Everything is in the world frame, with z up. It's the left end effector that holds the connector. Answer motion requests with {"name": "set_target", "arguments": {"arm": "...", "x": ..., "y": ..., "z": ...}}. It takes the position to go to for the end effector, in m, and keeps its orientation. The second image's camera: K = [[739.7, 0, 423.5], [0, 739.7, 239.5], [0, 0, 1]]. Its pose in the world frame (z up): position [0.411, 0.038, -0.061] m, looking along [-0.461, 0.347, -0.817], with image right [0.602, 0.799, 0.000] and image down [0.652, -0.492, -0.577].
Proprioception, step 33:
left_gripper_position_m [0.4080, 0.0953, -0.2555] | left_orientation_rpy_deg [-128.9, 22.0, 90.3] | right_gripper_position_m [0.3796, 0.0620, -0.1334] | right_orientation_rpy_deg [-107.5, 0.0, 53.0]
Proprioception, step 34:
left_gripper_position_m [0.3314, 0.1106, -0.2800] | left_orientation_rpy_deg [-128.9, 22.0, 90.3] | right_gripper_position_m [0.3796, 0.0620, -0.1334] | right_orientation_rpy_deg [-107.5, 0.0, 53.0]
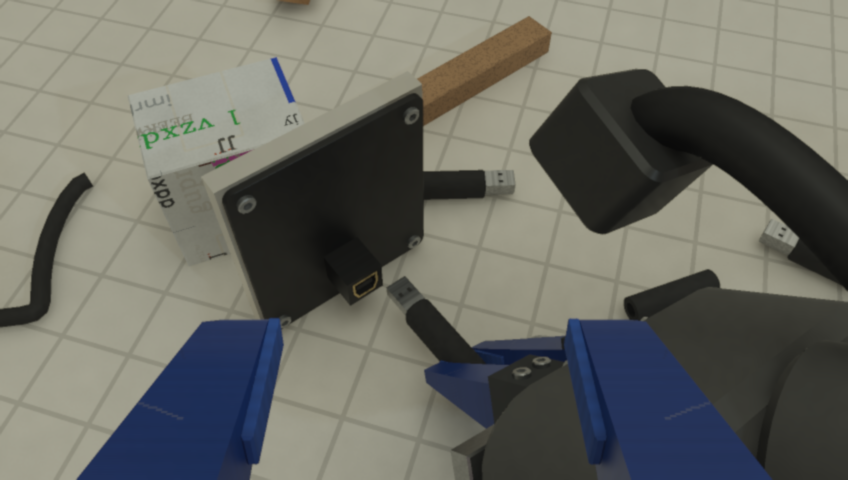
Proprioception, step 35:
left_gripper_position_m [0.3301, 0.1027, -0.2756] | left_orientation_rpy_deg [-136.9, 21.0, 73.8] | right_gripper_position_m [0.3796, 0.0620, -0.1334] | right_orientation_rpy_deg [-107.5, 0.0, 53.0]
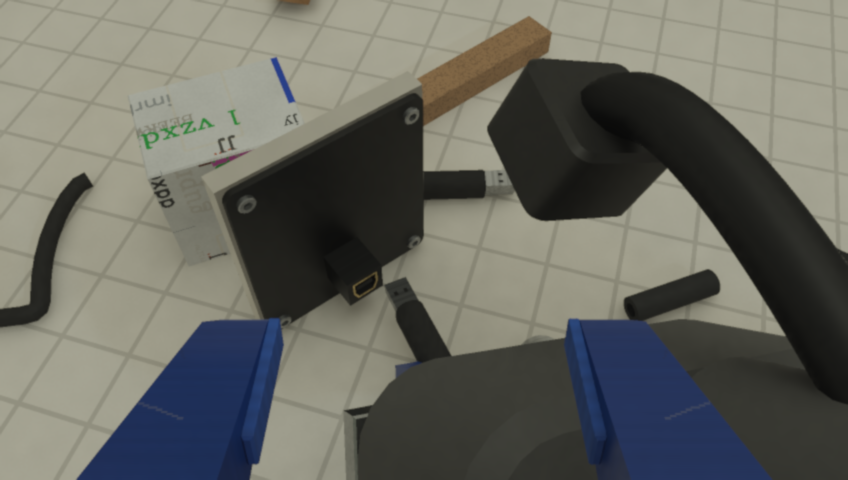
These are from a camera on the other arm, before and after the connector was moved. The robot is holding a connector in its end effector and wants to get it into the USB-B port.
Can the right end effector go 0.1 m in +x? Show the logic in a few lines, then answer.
Now at [0.3796, 0.0620, -0.1334]
Move by [0.1000, 0.0000, 0.0000]
x: 0.3796 + 0.1000 = 0.4796
y: 0.0620 + 0.0000 = 0.0620
z: -0.1334 + 0.0000 = -0.1334
Answer: {"name": "set_target", "arguments": {"arm": "right", "x": 0.4796, "y": 0.0620, "z": -0.1334}}
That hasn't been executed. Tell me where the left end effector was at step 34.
[0.3314, 0.1106, -0.2800]
